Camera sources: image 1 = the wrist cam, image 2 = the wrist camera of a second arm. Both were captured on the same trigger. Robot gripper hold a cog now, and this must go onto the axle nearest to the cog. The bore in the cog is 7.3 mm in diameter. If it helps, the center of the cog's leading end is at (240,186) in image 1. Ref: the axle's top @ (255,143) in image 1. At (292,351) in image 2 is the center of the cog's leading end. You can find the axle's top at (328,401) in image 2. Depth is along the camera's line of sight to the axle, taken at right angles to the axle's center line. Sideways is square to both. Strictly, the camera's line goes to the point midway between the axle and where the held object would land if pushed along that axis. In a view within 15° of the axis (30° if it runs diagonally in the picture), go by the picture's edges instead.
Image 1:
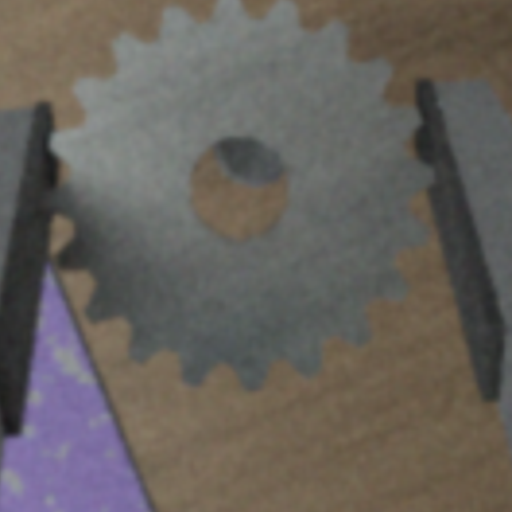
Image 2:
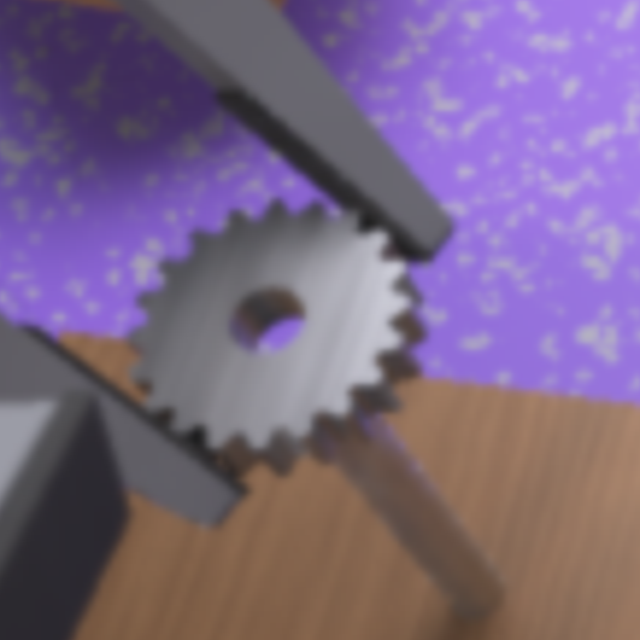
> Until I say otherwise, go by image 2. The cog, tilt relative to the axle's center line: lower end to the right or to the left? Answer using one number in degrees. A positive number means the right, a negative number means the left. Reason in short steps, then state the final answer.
Lower end at (292,351)
10 mm back along its center line: (256,305)
If it were straight, that would be at (256,305)
The difference has a component of 0.0 px to the right
At about 11.01 px/mm, that's 0.0 / 11.01 = 0.0 mm
Its back end leans asin(0.0 / 10) = 0° that way
So: 0
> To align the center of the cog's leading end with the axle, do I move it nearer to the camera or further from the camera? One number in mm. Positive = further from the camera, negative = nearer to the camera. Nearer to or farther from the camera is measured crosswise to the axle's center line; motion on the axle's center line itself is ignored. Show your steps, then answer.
Lower end at (292,351), axle at (328,401)
Gap along the axis ≈ 6.0 mm
Pushed straight on, it lands at (312,376)
Its miss has a component of 29.4 px further from the camera
Scale that way ≈ 8.4 px/mm
Offset = 29.4 / 8.4 = 3.5 mm
So: -3.5
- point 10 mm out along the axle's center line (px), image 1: (256,141)
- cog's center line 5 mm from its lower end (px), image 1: (240,188)
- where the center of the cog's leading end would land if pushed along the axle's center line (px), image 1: (240,185)
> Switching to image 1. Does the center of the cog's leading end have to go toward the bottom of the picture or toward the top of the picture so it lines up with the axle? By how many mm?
3.3 mm up
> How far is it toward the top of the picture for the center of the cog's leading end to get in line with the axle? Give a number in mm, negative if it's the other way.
3.3
